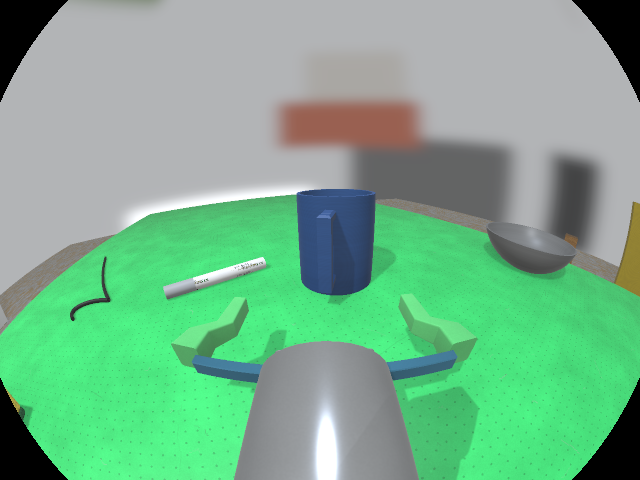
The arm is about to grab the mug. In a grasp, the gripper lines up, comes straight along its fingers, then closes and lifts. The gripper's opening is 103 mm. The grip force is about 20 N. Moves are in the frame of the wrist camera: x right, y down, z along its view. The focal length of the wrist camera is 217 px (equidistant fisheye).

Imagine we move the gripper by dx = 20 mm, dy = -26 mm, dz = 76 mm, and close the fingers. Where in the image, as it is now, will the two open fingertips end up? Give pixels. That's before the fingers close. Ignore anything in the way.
(290, 258) and (392, 255)

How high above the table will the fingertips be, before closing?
45 mm

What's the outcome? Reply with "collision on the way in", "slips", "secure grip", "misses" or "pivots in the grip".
secure grip

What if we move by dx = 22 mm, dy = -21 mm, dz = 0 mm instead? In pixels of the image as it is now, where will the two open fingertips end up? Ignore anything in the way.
(278, 275) and (430, 269)

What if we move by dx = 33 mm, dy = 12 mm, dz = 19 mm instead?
(298, 314) and (427, 306)
